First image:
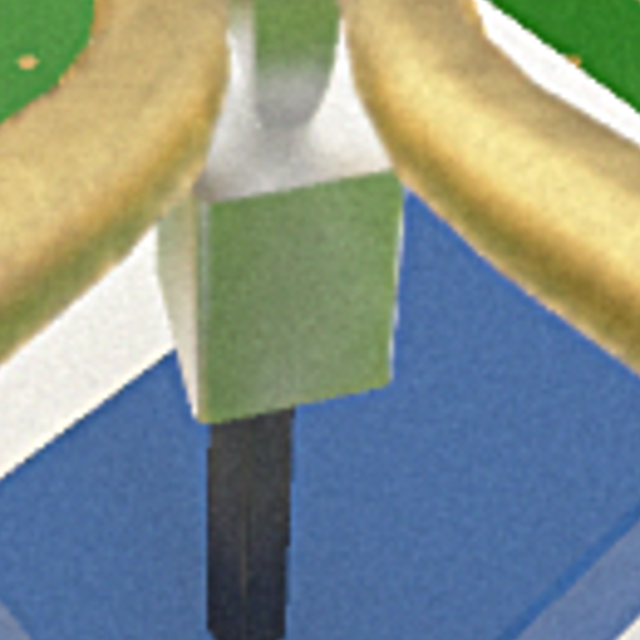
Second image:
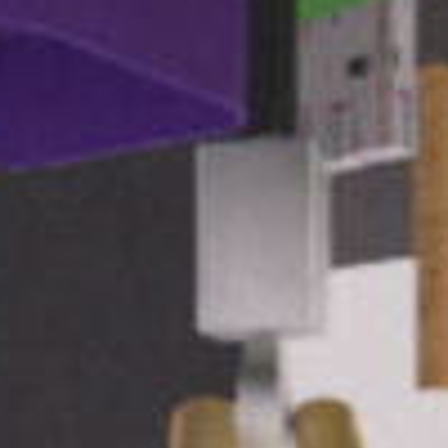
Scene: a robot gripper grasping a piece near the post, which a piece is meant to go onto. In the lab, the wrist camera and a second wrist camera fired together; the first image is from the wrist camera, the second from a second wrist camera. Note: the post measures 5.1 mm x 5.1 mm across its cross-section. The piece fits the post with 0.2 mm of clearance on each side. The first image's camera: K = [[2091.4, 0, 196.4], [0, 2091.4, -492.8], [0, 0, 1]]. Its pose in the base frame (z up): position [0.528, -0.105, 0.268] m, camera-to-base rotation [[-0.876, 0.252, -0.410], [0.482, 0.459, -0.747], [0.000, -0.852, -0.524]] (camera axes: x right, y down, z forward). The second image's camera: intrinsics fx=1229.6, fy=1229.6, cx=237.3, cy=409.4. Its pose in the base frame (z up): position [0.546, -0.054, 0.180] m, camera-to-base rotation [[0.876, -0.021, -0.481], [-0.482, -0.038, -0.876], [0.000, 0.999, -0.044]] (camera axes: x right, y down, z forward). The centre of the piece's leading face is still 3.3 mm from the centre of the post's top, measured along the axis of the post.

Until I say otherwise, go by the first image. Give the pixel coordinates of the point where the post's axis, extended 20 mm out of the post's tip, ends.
(258, 92)
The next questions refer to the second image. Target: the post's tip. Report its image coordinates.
(271, 140)
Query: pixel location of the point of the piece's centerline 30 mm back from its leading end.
(265, 398)
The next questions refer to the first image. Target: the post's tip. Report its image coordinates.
(254, 284)
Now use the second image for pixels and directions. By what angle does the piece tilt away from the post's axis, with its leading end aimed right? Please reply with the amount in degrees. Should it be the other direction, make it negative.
0
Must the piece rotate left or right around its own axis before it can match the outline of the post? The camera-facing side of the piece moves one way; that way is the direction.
Left
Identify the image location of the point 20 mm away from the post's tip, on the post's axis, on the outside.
(271, 296)
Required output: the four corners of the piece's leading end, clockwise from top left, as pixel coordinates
(195, 143), (311, 135), (330, 164), (223, 170)
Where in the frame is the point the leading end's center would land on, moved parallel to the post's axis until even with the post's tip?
(265, 127)
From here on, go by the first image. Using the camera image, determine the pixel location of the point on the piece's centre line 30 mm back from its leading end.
(279, 13)
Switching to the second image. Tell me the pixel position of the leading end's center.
(265, 154)
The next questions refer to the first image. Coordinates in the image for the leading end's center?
(270, 322)
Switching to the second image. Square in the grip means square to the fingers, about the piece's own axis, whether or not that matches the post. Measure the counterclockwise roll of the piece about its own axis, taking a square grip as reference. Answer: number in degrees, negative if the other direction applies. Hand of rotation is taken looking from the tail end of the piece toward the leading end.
13
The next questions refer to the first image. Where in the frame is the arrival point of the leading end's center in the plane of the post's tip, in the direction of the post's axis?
(269, 352)
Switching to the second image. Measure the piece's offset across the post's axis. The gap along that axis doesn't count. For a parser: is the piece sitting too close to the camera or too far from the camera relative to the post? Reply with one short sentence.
It is too close to the camera.
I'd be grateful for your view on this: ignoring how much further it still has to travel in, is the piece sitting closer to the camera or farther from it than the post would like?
closer
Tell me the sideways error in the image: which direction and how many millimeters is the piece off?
Left, 0.8 mm
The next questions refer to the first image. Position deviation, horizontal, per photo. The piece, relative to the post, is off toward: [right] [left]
Right
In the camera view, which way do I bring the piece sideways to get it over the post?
To the left
